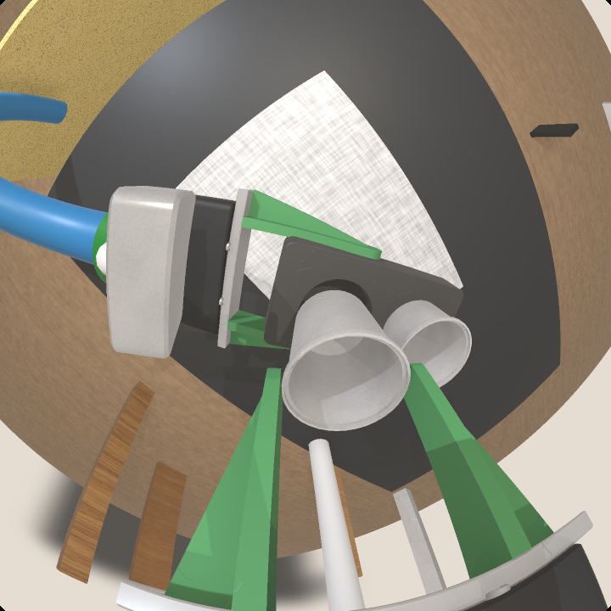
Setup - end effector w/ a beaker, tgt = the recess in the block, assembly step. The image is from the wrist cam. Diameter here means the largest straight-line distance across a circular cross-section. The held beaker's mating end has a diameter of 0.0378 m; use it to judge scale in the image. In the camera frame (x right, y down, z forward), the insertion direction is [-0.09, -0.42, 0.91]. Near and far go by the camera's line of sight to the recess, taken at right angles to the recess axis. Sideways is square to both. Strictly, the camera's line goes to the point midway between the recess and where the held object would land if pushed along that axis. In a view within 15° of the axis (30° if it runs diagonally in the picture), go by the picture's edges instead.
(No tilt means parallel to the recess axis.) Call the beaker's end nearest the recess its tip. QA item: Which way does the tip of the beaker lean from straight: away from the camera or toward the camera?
The tip leans 2° away from the camera.
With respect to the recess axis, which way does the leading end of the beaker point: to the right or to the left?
Right
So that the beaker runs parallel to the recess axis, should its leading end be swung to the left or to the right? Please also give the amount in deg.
Left, 3°
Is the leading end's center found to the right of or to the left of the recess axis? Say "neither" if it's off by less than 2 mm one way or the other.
Left
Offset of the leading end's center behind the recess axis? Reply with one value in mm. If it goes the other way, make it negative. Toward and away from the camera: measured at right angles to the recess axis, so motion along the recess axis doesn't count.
0.1
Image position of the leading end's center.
(332, 325)
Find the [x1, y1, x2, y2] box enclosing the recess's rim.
[298, 279, 372, 347]
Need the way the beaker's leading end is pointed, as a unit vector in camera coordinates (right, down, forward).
[-0.03, -0.41, 0.91]
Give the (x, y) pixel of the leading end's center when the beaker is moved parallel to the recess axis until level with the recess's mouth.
(329, 317)
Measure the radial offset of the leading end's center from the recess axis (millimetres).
3.5 mm
